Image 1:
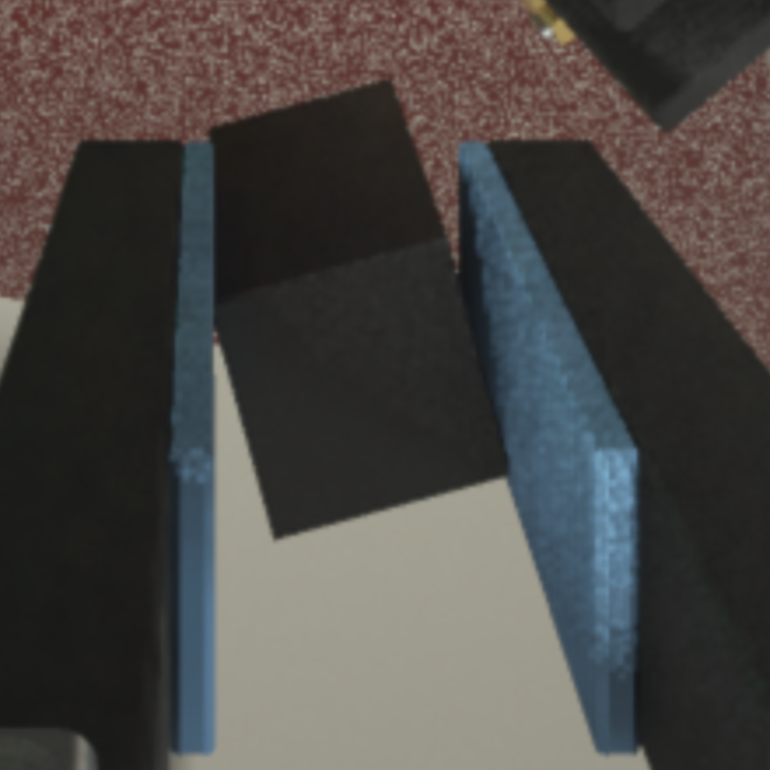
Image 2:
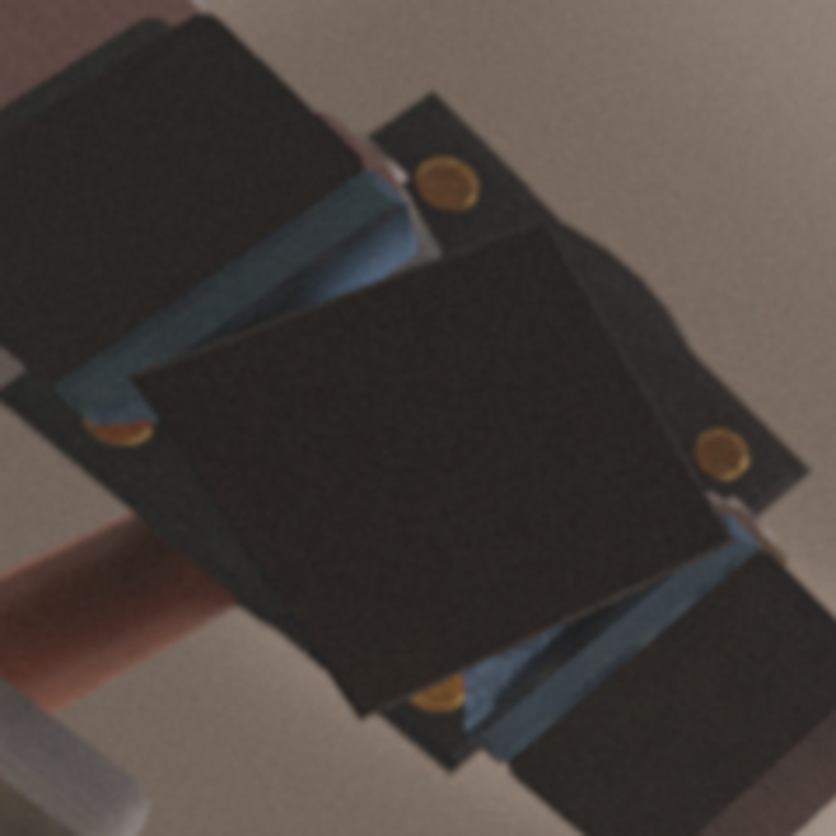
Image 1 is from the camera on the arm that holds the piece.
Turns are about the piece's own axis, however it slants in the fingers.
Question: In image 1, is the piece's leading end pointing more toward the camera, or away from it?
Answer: away
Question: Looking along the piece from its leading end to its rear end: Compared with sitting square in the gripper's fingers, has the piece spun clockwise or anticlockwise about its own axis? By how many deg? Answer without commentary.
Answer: clockwise, 15°
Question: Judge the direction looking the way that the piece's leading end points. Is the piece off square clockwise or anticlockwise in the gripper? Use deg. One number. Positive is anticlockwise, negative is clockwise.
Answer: 15
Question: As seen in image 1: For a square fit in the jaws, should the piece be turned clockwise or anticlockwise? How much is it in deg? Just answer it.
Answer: clockwise, 15°
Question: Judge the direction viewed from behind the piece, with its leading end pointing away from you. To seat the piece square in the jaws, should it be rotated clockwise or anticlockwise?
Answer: clockwise
